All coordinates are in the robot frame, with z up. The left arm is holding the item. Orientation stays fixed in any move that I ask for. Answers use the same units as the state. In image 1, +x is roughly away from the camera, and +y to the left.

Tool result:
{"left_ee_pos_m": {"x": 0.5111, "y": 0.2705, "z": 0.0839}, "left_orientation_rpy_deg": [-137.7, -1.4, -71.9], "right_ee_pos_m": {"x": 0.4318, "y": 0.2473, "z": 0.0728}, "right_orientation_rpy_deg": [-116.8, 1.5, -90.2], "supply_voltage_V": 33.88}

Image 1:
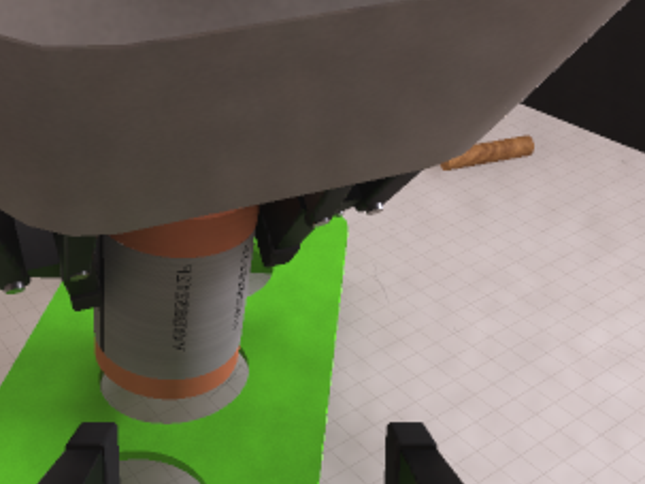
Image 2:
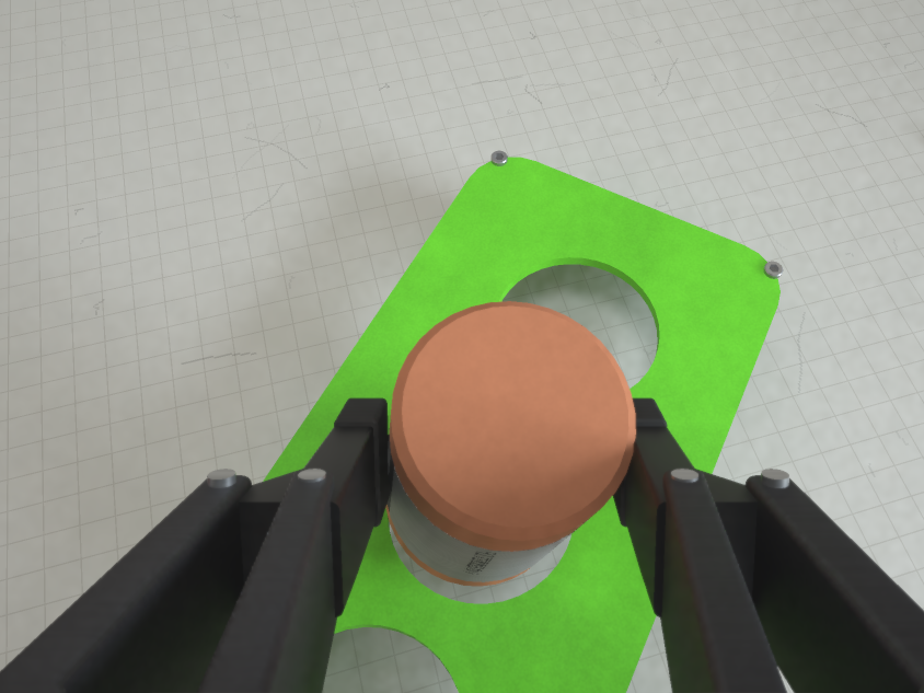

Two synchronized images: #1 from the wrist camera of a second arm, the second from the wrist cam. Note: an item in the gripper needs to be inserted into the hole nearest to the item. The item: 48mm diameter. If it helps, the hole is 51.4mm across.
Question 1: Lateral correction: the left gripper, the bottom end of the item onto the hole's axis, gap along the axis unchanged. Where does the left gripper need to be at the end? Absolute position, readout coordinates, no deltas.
{"x": 0.5105, "y": 0.2687, "z": 0.0839}
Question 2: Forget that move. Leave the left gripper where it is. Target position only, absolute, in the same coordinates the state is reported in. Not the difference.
{"x": 0.5111, "y": 0.2705, "z": 0.0839}
